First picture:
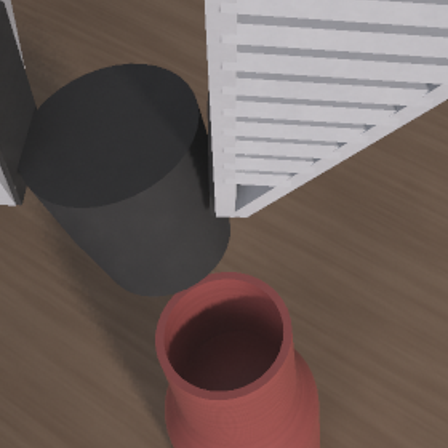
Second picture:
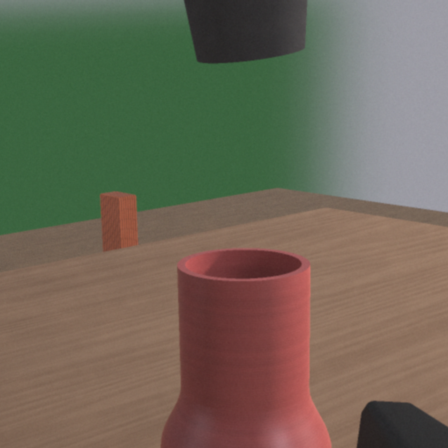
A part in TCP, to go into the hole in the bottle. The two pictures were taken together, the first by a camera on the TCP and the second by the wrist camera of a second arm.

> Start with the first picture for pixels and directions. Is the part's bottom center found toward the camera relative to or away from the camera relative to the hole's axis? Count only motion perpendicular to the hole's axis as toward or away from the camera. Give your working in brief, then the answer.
The first picture: bottom at (166, 238), hole at (223, 332)
The second picture: bottom at (250, 53), hole at (242, 263)
Let g be the gap along the axis, d the offset away from the first picture's camera, and s the offset to the right in the first picture
s ≈ -4.9 mm
In the first picture it looks 16.2 mm out along the axis: 0.42 g + 0.91 d + 0.03 s = 16.2
In the second picture it looks 39.5 mm out along the axis: 0.97 g - 0.02 d + 0.25 s = 39.5
Solving: g = 42.0 mm, d = -1.4 mm
=> toward
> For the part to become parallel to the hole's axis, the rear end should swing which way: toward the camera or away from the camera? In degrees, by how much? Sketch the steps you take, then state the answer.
If it were straight, the part would be seen about 32° from end-on
It's seen about 38° from end-on
Its rear end leans 38 - 32 = 6° away from the camera, so its bottom points toward the camera
=> 6° toward
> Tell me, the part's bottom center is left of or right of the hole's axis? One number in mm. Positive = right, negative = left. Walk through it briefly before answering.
Bottom at (166, 238), hole at (223, 332)
Gap along the axis ≈ 42.0 mm
Pushed straight in, it lands at (201, 346)
Its miss has a component of 25.2 px left
Scale that way ≈ 5.11 px/mm
Offset = 25.2 / 5.11 = 4.9 mm
=> -4.9
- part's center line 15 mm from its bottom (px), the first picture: (135, 181)
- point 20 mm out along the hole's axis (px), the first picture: (211, 286)
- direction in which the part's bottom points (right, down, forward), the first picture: [0.17, 0.62, 0.77]
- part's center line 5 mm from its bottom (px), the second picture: (248, 26)
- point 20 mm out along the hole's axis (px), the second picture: (242, 166)
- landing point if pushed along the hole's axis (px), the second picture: (251, 269)
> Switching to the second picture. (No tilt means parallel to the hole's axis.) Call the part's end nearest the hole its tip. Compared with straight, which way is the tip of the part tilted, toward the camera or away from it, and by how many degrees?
Away from the camera, 7°
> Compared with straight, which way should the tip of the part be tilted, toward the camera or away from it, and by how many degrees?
Toward the camera, 7°
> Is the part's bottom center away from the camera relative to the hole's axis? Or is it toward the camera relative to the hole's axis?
toward
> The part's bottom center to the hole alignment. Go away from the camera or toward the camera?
away
